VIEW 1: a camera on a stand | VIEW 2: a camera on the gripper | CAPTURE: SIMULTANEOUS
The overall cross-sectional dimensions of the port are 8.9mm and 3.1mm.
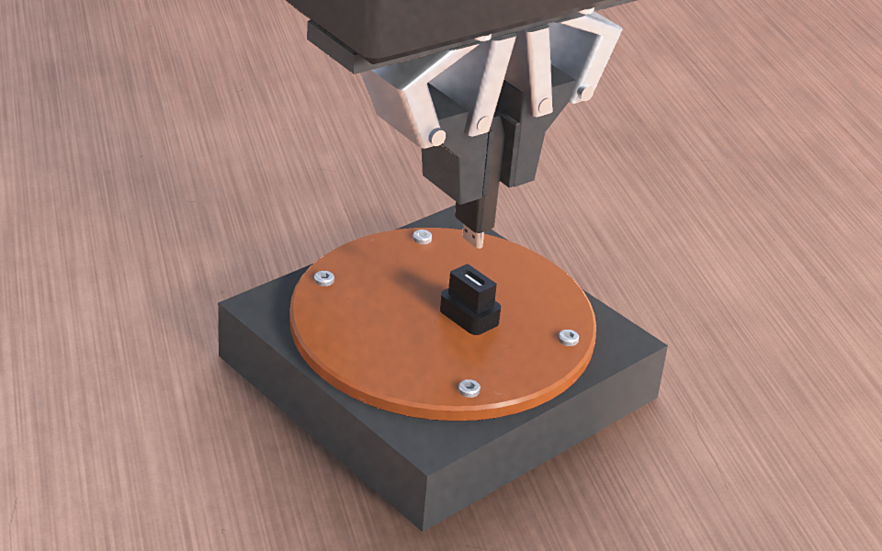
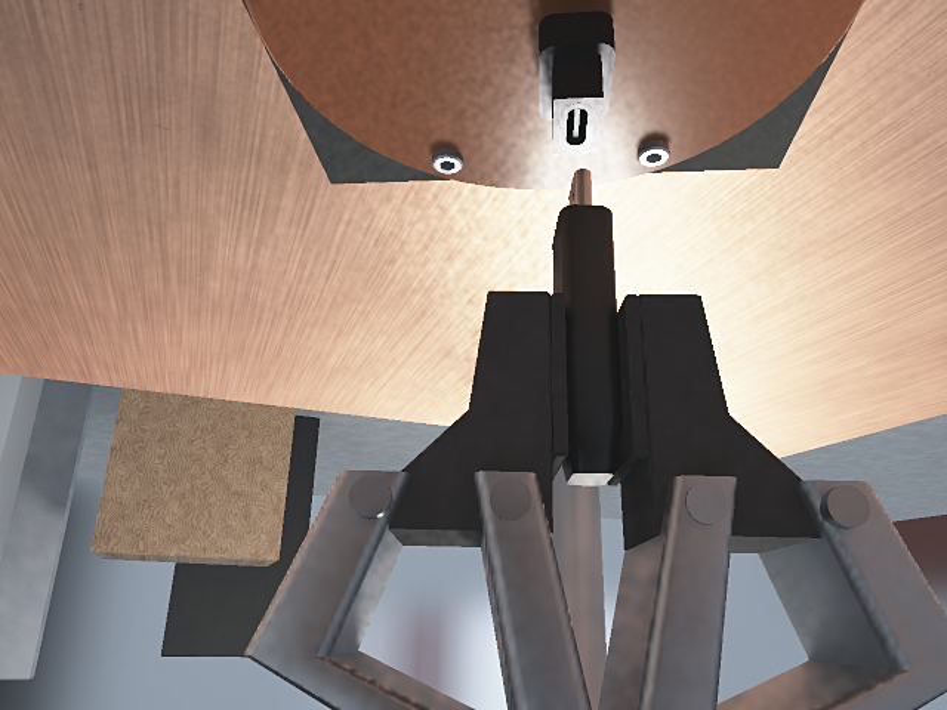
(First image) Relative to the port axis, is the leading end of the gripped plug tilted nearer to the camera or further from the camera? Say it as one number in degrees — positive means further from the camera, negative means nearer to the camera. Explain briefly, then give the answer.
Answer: If it were straight, the gripped plug would be seen about 57° from end-on
It's seen about 57° from end-on
Its back end leans 57 - 57 = 0°
Answer: 0

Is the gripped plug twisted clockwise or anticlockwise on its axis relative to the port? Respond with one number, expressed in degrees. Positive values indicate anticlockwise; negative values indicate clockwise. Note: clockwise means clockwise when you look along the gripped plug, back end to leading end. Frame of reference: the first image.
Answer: -5

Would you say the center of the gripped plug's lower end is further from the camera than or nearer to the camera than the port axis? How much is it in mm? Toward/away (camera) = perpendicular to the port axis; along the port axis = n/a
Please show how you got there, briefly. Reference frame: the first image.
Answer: The first image: leading end at (472,242), port at (473,277)
The second image: leading end at (579,184), port at (576,127)
Let g be the gap along the axis, d the offset away from the first image's camera, and s the offset to the right in the first image
s ≈ -1.4 mm
In the first image it looks 10.3 mm out along the axis: 0.82 g + 0.57 d = 10.3
In the second image it looks 8.0 mm out along the axis: 0.79 g - 0.4 d + 0.47 s = 8.0
Solving: g = 11.6 mm, d = 1.3 mm
Answer: further, 1.3 mm
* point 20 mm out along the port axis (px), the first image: (479,220)
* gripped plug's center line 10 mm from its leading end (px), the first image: (475,213)
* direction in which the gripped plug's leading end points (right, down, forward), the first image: [-0.07, 0.82, 0.57]
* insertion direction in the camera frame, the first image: [-0.07, 0.82, 0.57]
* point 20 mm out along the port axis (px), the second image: (580,241)
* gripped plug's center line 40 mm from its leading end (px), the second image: (588,453)
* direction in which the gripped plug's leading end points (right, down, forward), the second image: [0.02, -0.94, 0.34]
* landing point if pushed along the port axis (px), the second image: (577,118)
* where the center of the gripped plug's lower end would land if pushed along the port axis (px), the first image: (468,274)

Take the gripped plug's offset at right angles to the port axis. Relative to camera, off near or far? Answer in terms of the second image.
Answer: Near

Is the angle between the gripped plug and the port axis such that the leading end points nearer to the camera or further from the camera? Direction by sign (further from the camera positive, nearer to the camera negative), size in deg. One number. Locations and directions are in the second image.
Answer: 0

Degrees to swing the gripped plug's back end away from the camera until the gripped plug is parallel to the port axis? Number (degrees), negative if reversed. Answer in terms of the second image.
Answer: 0
